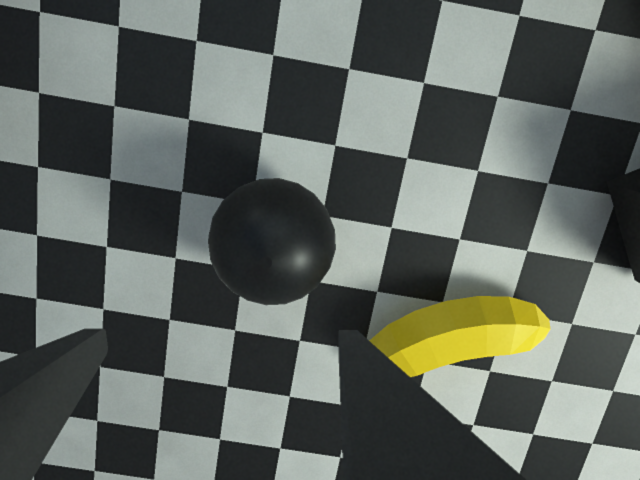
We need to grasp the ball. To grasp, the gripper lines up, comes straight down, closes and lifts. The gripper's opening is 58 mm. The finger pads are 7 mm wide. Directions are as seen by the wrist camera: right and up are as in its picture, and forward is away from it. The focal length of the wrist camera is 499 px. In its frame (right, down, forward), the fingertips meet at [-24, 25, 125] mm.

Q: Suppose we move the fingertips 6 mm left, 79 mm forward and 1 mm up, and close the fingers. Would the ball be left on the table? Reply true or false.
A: true
